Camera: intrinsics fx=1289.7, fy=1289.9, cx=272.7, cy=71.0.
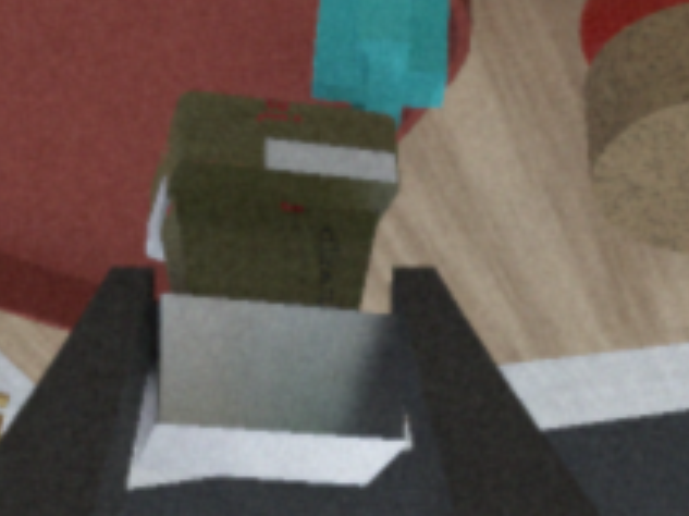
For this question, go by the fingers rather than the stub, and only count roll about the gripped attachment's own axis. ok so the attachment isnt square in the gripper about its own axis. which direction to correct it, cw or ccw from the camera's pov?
ccw
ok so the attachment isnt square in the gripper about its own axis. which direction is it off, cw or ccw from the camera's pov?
cw
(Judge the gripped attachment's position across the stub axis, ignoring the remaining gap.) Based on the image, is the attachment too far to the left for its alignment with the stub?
Yes
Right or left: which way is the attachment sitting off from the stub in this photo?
left
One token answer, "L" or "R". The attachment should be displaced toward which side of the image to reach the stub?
R
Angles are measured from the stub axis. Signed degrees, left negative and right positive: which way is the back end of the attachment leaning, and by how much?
+6°
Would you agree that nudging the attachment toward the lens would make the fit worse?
No
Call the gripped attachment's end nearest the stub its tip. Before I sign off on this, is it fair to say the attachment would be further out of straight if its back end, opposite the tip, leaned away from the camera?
Yes
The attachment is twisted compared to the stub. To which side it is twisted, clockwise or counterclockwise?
Clockwise
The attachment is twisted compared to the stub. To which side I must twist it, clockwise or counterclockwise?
Counterclockwise
